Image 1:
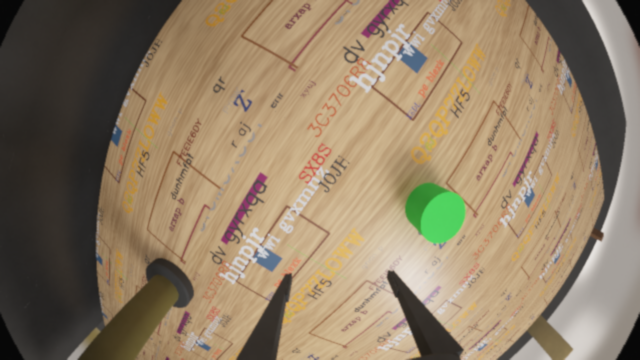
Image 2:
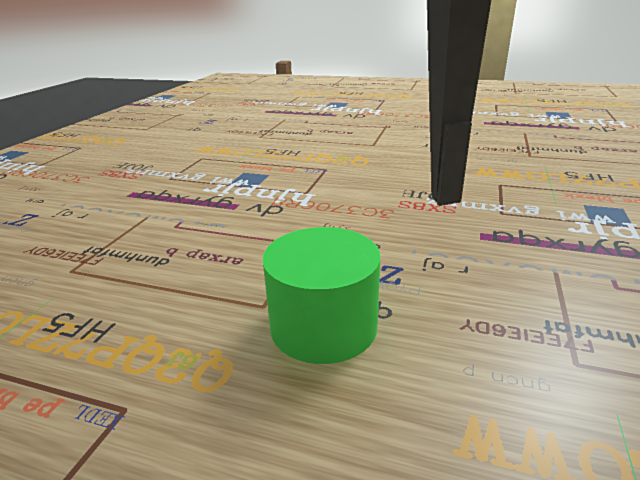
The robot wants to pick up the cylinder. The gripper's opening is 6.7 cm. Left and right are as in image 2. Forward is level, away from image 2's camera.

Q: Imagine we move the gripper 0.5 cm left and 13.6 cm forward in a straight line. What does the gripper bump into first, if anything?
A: Nothing
